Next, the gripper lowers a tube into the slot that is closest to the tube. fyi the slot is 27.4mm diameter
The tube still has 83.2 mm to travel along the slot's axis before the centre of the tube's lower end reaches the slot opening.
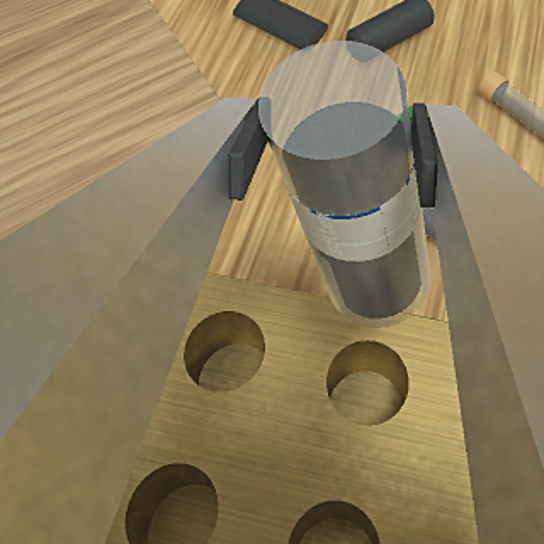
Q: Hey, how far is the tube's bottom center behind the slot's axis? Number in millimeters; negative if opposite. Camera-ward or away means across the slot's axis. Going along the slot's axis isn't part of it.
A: -1
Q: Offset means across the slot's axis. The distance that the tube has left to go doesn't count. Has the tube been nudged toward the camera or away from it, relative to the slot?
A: Toward it
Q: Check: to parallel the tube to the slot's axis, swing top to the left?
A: no
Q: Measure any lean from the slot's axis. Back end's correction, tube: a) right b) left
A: a
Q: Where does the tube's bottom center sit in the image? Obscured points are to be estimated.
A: [378, 278]
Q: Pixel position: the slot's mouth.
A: [367, 381]
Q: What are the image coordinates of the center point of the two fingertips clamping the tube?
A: [341, 118]
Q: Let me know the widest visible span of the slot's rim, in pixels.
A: 85
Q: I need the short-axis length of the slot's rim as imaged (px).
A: 82
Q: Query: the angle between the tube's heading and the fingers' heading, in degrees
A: 54
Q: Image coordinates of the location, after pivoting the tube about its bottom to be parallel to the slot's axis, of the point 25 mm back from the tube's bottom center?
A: [382, 229]
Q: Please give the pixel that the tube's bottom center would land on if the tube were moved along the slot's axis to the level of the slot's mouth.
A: [370, 384]
